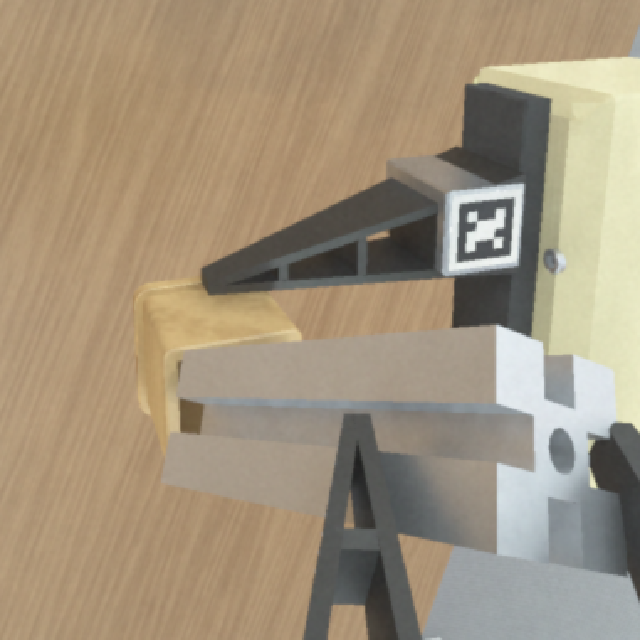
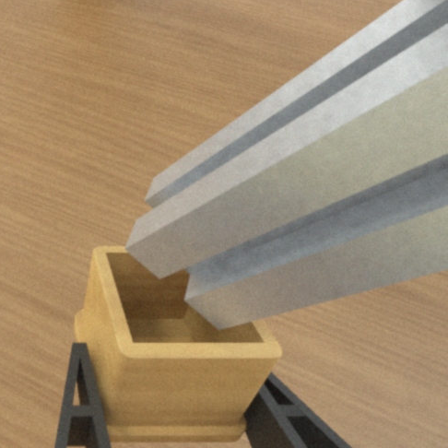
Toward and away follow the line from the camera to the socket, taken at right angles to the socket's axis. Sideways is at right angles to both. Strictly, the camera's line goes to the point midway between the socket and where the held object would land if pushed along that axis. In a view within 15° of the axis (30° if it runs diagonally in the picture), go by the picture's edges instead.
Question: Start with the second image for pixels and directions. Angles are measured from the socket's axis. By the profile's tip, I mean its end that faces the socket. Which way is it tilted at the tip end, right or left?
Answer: left
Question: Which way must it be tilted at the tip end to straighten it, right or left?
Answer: right
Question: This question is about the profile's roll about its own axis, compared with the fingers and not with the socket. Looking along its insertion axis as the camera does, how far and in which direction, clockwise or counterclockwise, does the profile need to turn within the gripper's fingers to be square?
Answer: It needs to turn 9° counterclockwise in the fingers.
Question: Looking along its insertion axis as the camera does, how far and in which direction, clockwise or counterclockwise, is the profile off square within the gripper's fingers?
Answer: It's 9° clockwise off square in the fingers.
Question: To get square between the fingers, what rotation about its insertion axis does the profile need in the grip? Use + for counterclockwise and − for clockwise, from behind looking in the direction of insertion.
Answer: 9°
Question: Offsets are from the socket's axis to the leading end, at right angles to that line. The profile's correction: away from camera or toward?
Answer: Toward the camera.
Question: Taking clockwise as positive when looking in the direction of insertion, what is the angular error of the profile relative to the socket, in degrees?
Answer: 27°
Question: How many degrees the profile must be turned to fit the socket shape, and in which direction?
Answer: 27° counterclockwise
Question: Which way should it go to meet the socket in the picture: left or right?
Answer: Right
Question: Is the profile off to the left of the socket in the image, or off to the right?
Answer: It's off to the left.
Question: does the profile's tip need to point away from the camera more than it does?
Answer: no
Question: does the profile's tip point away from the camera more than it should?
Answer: yes
